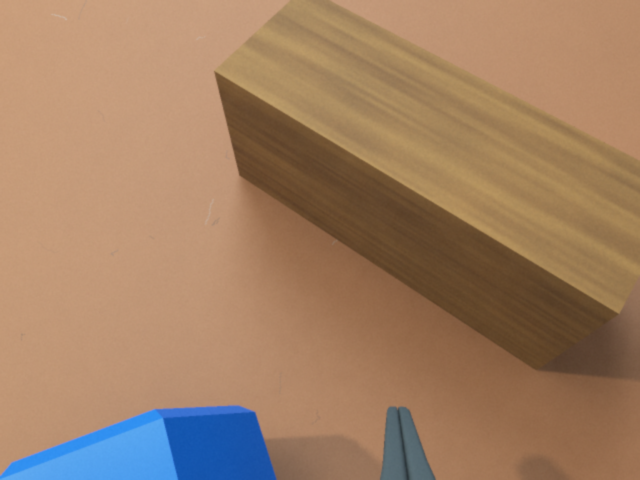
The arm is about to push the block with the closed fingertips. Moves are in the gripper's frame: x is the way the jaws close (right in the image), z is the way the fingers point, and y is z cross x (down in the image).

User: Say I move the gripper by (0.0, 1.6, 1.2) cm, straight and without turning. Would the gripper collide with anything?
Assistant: No

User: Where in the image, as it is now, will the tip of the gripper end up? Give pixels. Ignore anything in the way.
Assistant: (387, 428)

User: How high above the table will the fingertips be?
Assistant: 2.3 cm
